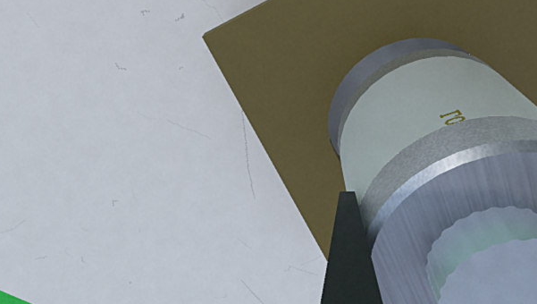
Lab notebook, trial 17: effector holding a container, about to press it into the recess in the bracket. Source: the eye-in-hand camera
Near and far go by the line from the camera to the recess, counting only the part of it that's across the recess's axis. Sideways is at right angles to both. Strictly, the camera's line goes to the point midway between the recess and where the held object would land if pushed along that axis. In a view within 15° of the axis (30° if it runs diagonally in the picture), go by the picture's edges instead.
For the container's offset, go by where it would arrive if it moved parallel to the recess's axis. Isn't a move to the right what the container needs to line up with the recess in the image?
No
